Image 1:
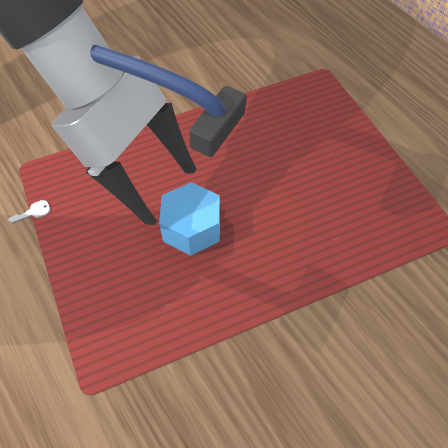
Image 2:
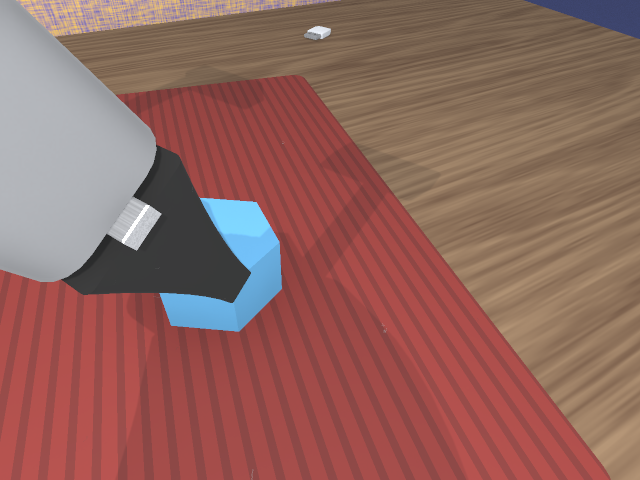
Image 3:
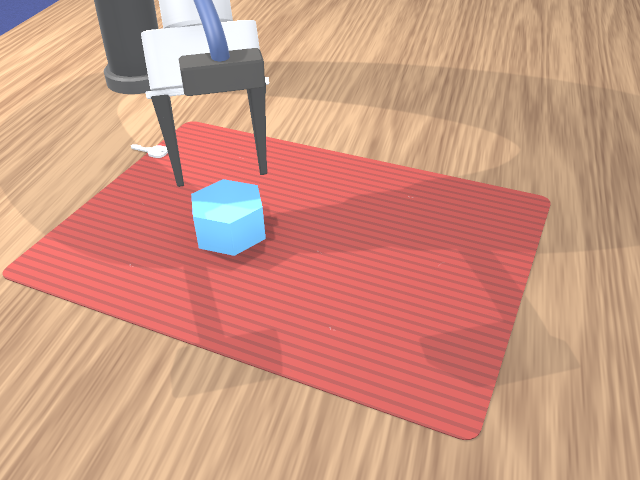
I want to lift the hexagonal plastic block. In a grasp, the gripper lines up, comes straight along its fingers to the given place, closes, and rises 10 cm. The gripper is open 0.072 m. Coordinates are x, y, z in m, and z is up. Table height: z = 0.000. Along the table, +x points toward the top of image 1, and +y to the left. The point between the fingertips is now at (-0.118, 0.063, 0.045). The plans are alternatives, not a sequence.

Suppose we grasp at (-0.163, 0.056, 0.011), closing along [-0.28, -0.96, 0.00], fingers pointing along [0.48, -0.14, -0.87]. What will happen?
A finger catches its edge, and pushes it aside.

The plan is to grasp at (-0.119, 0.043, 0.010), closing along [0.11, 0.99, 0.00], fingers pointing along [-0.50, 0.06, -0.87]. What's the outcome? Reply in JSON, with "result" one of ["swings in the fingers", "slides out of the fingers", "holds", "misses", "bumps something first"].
{"result": "holds"}

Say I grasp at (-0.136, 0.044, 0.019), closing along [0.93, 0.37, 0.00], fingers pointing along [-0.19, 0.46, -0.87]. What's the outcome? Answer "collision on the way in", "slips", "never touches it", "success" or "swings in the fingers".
collision on the way in
